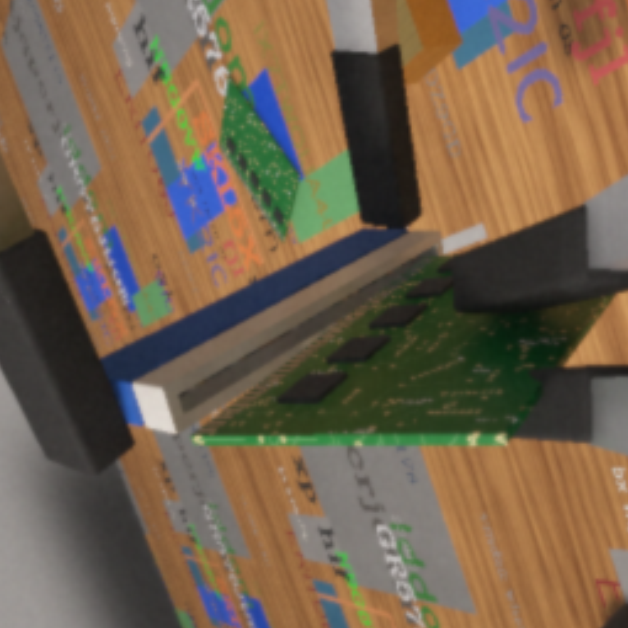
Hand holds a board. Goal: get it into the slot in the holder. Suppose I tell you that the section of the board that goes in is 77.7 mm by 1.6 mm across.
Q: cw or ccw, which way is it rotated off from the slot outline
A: ccw
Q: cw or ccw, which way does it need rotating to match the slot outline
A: cw
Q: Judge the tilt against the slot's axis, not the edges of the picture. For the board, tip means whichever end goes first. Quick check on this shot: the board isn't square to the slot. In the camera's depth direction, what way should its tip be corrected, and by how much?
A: Away from the camera, 2°
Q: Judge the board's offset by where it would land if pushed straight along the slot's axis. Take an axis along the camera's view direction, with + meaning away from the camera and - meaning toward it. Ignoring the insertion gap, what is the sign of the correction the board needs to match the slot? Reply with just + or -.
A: +
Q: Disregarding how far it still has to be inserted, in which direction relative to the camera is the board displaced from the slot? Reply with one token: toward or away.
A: toward
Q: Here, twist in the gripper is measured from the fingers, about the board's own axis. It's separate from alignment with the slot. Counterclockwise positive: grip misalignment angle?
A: +27°
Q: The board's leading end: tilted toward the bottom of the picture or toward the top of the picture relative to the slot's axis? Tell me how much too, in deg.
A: down, 9°
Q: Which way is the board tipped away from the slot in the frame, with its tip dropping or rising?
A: dropping
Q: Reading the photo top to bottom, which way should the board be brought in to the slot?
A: Toward the top
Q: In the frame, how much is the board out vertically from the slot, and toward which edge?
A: 3.7 mm, toward the bottom edge
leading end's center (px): (329, 333)
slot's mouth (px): (331, 314)
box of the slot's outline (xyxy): [177, 243, 438, 414]
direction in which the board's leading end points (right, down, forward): [-0.89, 0.02, 0.46]
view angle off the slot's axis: 51°
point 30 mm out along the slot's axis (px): (462, 327)
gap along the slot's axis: 6.8 mm
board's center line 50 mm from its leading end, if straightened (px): (579, 362)
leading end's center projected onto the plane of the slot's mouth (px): (301, 330)
